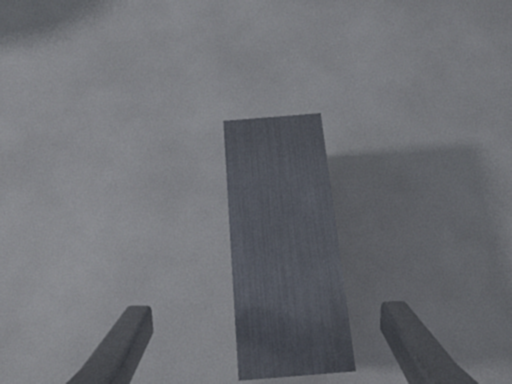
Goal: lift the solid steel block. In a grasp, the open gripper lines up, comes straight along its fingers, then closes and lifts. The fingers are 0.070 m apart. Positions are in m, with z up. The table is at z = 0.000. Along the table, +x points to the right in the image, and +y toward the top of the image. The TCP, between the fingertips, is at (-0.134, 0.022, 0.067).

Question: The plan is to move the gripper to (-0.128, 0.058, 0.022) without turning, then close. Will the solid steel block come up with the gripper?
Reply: Yes.

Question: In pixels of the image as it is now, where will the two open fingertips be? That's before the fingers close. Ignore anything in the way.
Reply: (198, 235) and (358, 232)

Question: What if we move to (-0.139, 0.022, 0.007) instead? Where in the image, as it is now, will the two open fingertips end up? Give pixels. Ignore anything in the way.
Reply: (174, 320) and (331, 317)

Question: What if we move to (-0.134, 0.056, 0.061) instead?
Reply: (164, 218) and (366, 213)

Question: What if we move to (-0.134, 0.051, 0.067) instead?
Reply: (159, 228) and (372, 224)

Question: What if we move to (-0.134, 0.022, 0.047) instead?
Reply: (167, 320) and (364, 317)
